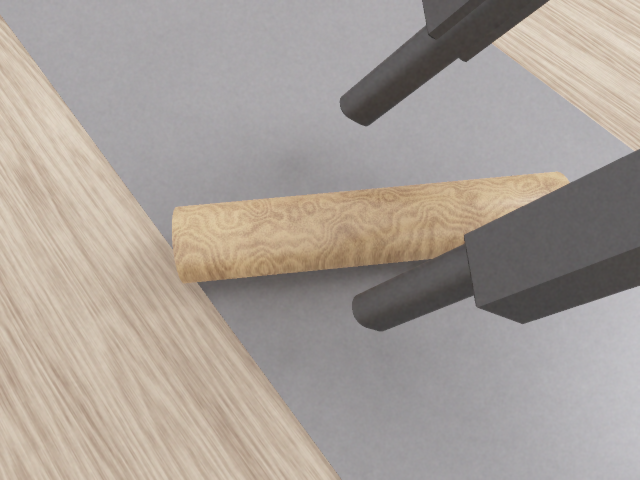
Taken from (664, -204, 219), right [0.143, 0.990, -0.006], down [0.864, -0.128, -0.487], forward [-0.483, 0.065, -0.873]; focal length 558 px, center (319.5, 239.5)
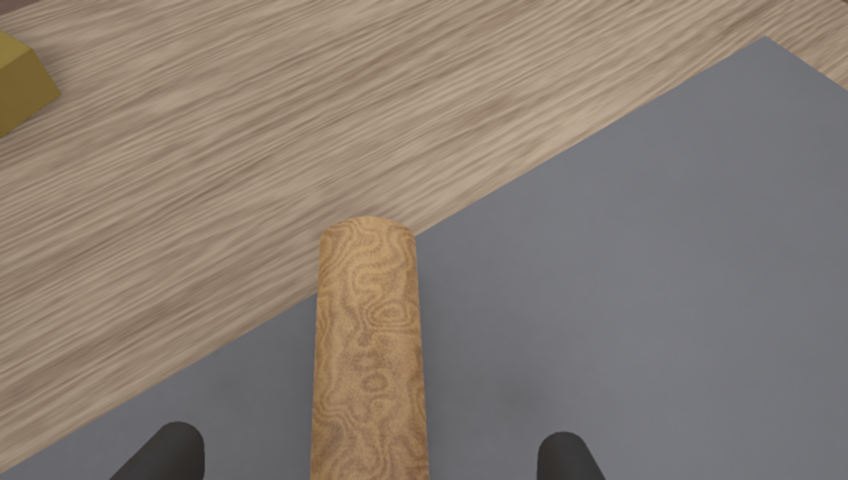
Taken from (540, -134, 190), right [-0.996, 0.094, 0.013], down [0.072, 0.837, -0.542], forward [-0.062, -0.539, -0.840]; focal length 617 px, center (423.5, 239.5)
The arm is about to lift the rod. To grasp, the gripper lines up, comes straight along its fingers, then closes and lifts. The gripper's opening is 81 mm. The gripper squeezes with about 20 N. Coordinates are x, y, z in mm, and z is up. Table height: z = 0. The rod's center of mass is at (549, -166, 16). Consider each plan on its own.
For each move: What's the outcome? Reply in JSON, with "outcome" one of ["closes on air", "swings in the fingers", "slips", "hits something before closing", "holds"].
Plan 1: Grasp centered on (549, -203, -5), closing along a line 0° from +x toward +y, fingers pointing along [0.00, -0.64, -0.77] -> {"outcome": "hits something before closing"}
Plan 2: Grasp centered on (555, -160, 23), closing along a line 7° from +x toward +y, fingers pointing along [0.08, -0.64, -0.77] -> {"outcome": "holds"}
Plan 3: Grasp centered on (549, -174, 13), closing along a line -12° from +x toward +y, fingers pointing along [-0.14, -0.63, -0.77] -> {"outcome": "holds"}
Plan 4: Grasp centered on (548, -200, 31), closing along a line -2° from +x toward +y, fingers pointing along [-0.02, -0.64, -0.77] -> {"outcome": "slips"}
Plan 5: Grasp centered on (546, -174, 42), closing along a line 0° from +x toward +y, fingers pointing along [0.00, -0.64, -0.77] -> {"outcome": "closes on air"}
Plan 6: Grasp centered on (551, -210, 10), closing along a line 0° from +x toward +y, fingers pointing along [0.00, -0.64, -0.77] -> {"outcome": "holds"}
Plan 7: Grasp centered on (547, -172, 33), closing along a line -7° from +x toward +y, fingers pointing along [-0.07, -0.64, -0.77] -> {"outcome": "slips"}
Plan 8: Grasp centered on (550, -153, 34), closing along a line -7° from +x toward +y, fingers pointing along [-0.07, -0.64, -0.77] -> {"outcome": "slips"}
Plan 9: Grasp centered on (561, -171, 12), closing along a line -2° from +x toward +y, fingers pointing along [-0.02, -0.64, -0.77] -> {"outcome": "holds"}
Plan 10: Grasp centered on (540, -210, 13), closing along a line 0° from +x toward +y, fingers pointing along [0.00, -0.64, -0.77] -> {"outcome": "holds"}
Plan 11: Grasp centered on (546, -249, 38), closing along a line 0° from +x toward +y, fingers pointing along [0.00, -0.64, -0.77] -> {"outcome": "closes on air"}
